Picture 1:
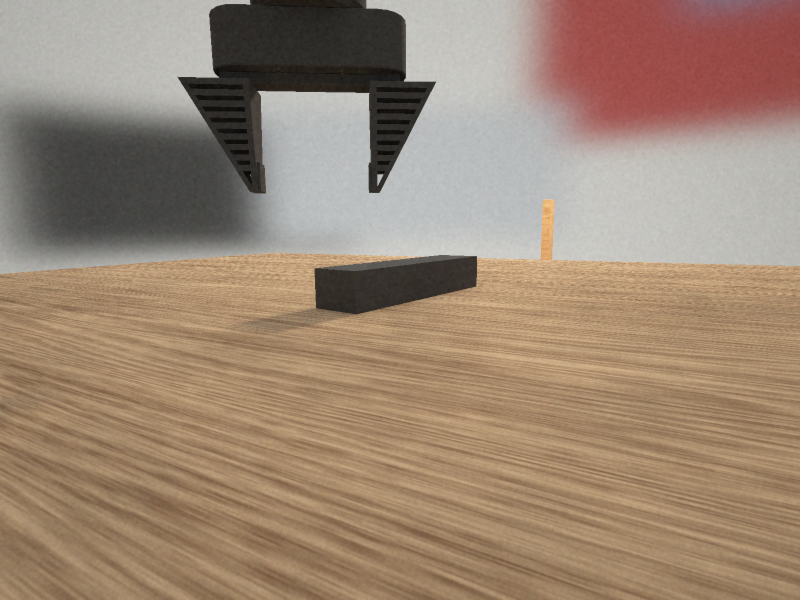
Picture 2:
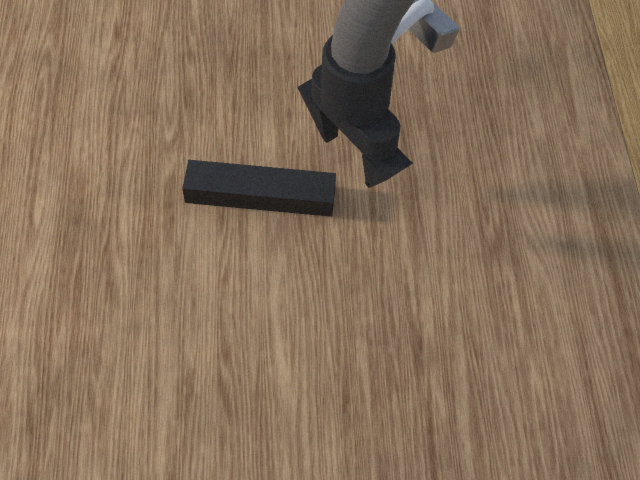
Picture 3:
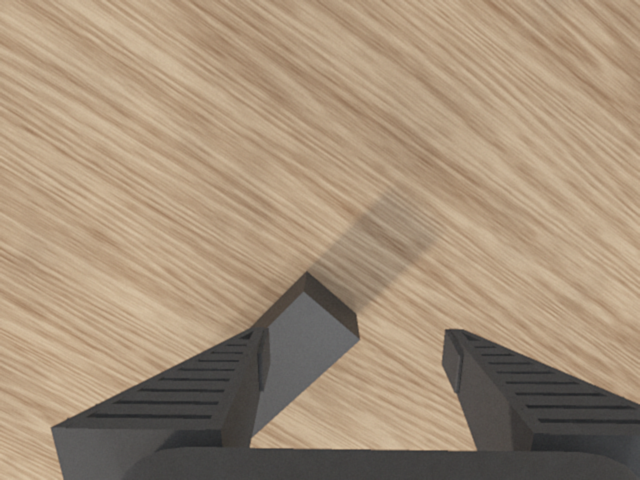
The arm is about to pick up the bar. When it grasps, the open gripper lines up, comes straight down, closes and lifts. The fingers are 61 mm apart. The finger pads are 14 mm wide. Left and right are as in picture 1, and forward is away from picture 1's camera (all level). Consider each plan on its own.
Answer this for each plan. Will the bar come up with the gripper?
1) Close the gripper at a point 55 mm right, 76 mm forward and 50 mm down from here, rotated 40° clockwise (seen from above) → Yes
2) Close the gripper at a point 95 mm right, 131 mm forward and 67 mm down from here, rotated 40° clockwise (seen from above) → Yes
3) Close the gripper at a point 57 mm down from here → No
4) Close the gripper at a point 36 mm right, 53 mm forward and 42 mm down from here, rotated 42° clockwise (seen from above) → No
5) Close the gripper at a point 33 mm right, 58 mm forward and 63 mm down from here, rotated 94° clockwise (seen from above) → No
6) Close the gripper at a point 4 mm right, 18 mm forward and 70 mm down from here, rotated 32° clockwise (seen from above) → Yes
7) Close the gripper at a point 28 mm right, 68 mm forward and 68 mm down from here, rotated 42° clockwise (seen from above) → No
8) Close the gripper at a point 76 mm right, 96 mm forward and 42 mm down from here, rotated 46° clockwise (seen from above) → No
